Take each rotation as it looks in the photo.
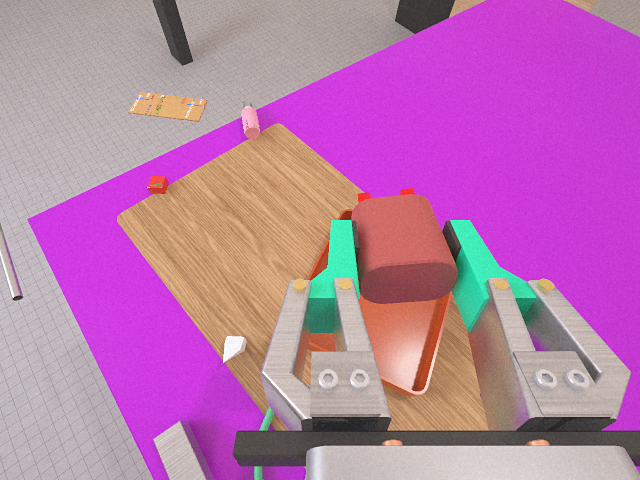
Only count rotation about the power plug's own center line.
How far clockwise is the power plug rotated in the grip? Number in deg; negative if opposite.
-7
